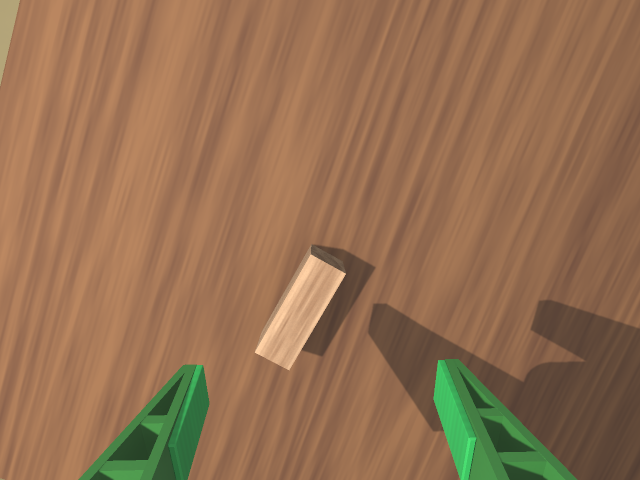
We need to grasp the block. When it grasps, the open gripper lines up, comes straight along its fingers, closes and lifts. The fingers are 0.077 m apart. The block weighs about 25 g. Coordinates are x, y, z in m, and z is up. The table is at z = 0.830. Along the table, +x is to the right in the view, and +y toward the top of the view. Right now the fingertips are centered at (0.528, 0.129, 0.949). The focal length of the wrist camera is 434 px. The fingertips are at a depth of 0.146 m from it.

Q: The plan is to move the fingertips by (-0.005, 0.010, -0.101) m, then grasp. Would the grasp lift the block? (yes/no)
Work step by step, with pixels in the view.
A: Open fingertips: (242, 278) and (379, 275)
Their height above the table: 0.017 m
Way in: clear.
The fingers overlap it by 0.016 m from their tips.
Width at the pads: 0.034 m
Once gripped, the pads press on it head-on.
Weight: about 25 g
Center of mass: (300, 304)
The pads can hold that.
Answer: yes
